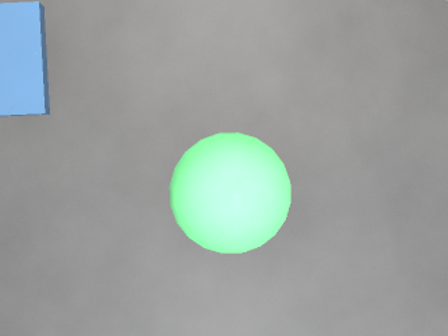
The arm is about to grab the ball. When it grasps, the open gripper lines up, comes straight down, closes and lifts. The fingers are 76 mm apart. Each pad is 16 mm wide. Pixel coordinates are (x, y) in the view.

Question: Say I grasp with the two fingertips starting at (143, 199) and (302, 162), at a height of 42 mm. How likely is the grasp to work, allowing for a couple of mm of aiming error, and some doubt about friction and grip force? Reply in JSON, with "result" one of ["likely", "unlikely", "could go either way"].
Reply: {"result": "could go either way"}
